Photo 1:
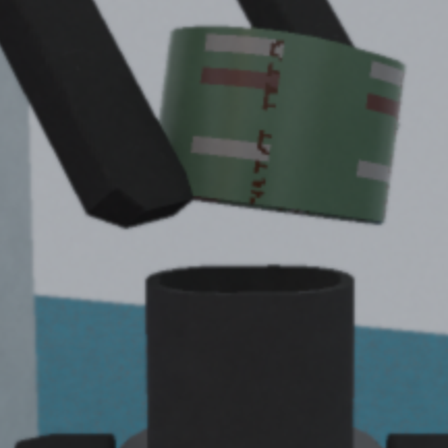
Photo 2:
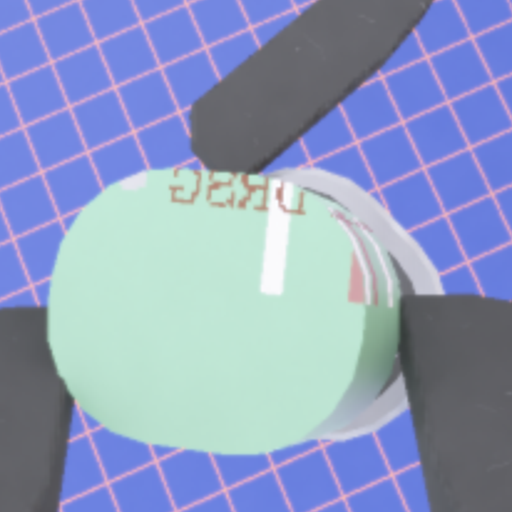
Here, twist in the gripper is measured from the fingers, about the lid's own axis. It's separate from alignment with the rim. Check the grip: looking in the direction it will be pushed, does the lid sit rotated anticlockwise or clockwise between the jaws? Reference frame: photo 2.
It sits rotated clockwise between the jaws.
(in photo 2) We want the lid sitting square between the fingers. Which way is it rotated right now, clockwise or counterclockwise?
Right now it's rotated clockwise, by 8°.
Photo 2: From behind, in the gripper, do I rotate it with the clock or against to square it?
against
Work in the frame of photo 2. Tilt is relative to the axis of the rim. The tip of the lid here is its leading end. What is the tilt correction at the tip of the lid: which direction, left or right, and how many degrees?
Left, 11°
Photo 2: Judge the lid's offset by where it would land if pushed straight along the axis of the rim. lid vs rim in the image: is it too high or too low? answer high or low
low
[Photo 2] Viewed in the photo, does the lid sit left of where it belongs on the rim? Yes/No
Yes
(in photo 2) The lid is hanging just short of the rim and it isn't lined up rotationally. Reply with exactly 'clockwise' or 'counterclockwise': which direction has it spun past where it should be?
counterclockwise
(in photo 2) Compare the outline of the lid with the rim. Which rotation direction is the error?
Counterclockwise
